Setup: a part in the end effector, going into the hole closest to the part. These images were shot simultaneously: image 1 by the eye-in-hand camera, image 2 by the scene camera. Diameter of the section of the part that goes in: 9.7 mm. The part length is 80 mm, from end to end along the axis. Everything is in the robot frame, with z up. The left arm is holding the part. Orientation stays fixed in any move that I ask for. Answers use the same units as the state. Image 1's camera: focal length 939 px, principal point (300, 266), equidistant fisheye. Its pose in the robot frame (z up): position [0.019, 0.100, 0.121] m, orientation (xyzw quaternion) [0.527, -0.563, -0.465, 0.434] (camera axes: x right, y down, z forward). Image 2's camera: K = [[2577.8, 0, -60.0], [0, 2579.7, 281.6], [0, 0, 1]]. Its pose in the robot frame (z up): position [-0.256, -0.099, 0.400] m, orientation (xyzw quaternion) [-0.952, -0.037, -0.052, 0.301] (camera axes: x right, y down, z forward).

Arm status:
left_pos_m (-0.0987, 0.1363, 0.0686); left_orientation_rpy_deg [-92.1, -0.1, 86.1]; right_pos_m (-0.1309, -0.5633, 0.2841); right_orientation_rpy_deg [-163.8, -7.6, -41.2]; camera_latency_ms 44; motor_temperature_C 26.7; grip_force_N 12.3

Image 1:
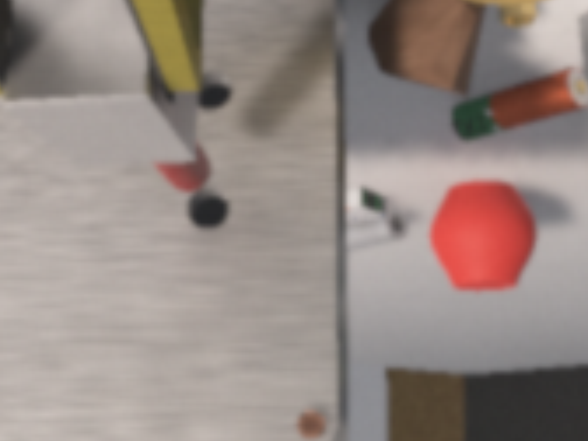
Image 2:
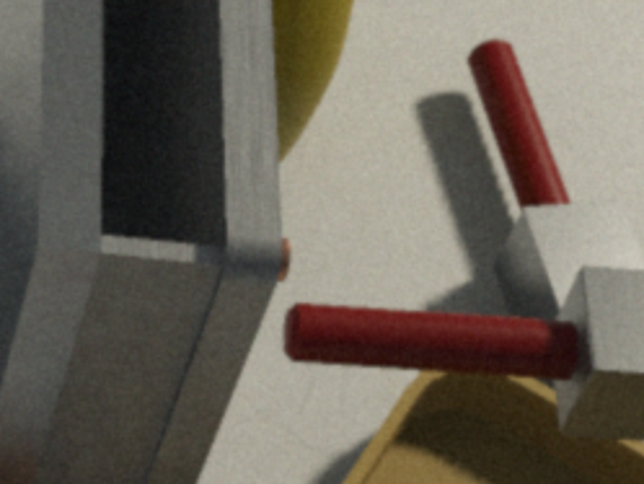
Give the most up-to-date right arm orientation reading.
[-163.8, -7.6, -41.2]

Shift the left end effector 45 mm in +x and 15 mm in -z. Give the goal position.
(-0.0537, 0.1363, 0.0536)
